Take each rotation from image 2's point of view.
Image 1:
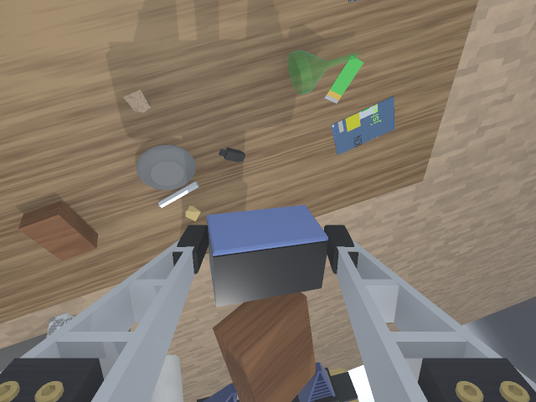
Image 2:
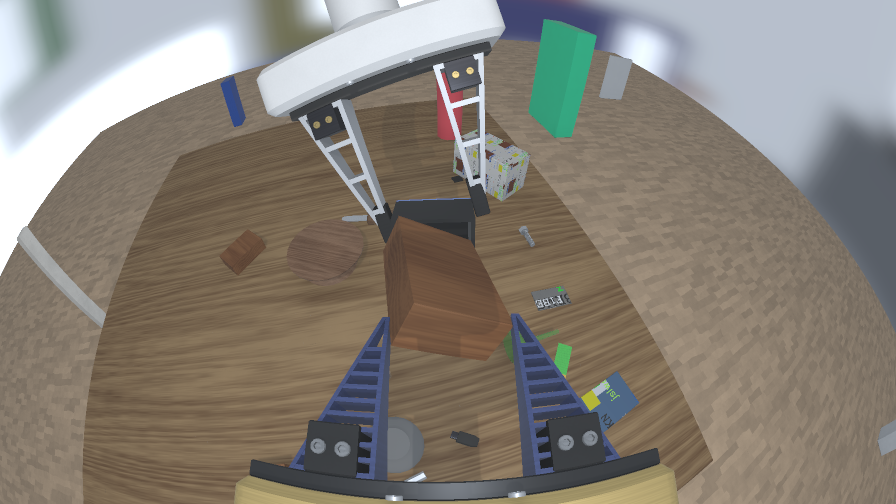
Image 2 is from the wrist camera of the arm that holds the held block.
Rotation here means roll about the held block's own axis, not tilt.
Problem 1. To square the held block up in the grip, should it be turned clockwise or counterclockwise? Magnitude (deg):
Counterclockwise, 28°
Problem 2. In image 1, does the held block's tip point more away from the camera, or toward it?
Toward
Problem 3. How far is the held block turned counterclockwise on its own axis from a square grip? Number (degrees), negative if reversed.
-28
